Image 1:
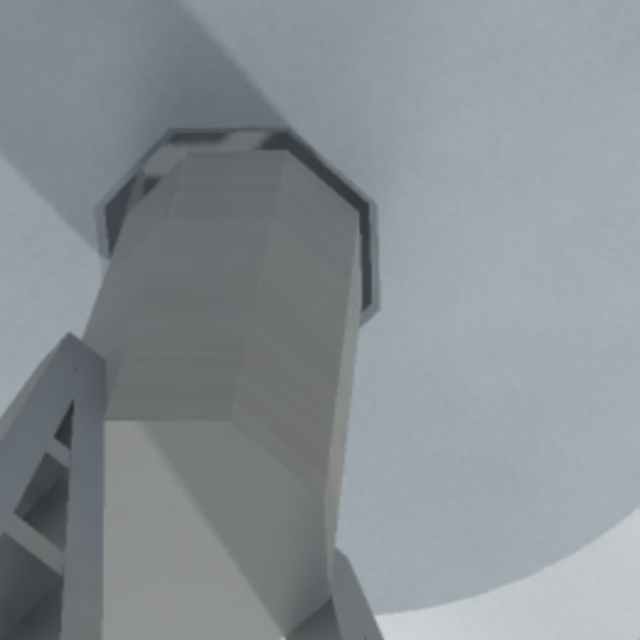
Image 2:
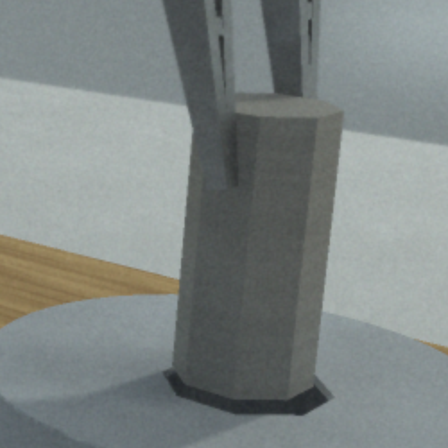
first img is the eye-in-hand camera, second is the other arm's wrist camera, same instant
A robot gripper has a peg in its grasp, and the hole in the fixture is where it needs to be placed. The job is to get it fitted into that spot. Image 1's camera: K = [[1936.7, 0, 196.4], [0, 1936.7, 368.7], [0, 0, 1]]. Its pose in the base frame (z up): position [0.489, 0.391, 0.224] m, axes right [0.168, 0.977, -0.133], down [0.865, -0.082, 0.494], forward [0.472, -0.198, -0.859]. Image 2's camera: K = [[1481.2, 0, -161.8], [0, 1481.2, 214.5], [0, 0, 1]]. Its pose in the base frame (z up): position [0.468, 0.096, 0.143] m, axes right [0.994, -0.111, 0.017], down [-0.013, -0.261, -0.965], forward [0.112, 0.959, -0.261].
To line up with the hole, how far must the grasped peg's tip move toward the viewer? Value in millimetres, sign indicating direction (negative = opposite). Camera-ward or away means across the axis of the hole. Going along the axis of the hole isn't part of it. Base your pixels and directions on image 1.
-1
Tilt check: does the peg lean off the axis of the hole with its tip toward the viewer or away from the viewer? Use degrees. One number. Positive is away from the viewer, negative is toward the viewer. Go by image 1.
0
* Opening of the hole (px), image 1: [237, 258]
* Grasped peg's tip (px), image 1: [244, 257]
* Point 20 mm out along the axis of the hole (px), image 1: [214, 348]
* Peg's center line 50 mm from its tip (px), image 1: [183, 523]
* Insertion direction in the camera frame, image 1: [0.13, -0.49, 0.86]
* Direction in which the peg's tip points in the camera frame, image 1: [0.13, -0.50, 0.86]
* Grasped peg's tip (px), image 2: [241, 375]
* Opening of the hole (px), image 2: [246, 384]
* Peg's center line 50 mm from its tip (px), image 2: [266, 123]
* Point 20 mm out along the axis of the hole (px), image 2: [255, 286]
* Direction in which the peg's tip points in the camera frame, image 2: [-0.02, 0.97, 0.25]
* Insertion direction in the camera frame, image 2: [-0.02, 0.97, 0.26]
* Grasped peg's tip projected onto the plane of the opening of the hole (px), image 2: [240, 382]
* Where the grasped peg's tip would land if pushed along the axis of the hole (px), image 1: [246, 251]
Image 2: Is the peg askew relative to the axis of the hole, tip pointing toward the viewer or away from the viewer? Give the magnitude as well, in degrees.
Toward, 1°
